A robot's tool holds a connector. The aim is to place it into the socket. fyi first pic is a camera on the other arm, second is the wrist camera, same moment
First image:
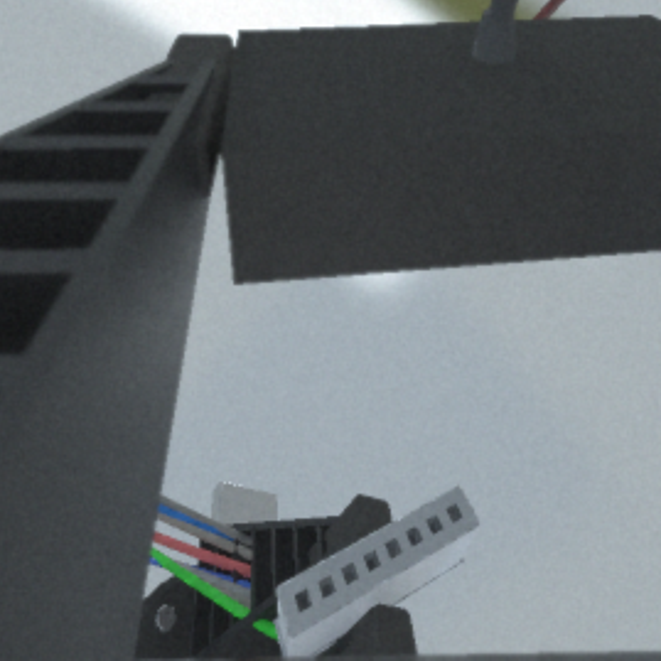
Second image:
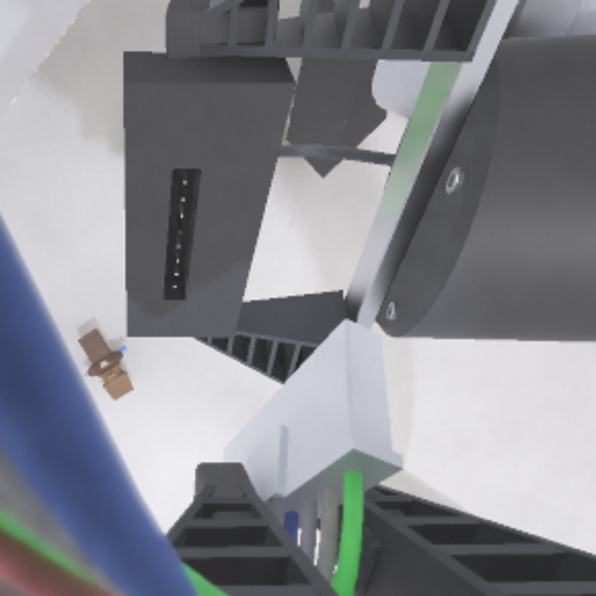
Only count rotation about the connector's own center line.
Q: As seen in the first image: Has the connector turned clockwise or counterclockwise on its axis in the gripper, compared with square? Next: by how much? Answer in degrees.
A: 18° counterclockwise

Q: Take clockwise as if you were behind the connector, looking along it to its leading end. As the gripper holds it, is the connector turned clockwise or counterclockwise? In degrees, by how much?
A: 18° clockwise

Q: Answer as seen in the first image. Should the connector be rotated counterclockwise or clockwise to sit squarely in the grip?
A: Clockwise

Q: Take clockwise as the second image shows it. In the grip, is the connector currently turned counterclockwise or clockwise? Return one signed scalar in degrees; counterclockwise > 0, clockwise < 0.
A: -18
